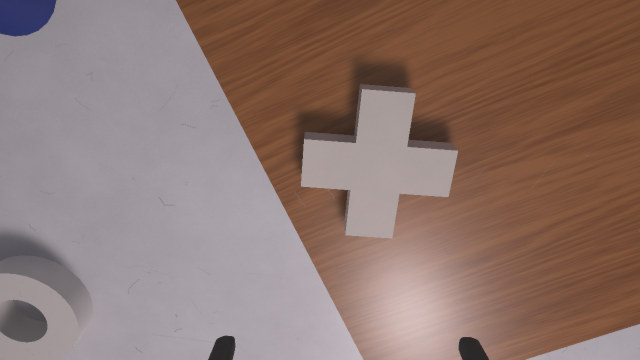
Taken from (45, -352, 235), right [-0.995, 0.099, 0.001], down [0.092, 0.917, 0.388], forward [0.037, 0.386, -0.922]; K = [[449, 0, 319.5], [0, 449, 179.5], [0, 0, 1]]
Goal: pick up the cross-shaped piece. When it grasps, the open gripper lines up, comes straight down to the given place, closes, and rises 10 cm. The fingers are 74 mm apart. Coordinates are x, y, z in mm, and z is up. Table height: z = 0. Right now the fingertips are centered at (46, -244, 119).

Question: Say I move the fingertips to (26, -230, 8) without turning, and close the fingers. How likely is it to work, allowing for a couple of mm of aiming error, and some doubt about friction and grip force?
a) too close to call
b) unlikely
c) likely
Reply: c

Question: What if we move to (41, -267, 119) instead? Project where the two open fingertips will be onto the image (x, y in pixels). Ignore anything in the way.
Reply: (240, 285) and (477, 286)
